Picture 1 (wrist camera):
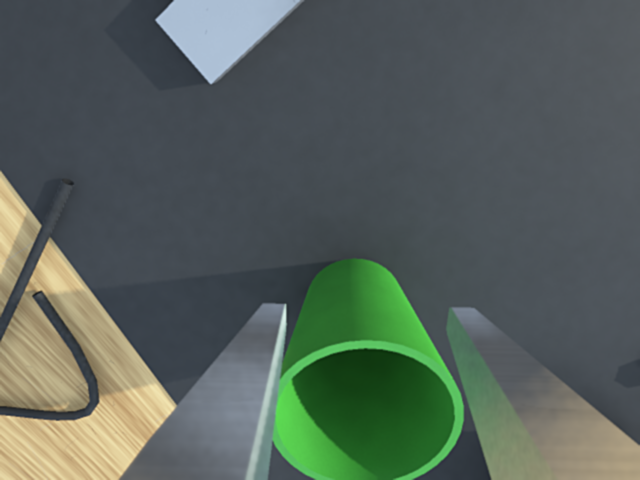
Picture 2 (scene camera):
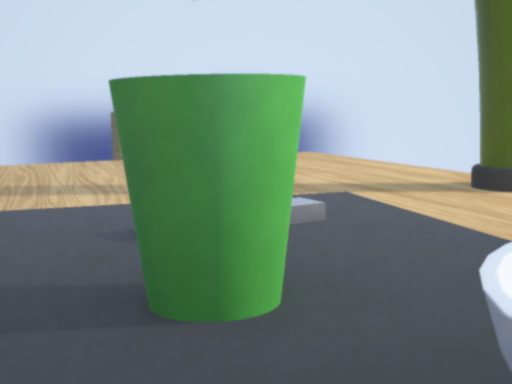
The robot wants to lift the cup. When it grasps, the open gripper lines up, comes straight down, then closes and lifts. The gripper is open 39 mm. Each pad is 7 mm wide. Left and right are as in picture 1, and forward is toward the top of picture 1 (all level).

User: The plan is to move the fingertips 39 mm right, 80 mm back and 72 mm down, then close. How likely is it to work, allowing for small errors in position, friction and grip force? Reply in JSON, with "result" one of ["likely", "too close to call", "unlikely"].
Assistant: {"result": "likely"}

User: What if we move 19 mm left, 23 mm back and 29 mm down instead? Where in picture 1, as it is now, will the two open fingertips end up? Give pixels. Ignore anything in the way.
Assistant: (238, 324) and (359, 326)

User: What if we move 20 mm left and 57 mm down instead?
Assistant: (244, 224) and (353, 226)

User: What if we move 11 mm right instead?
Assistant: (330, 314) and (492, 318)

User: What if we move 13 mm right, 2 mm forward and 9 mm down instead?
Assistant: (337, 288) and (489, 291)

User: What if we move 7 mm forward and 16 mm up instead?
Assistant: (277, 328) and (471, 332)

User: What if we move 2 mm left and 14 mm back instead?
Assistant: (279, 360) and (433, 364)
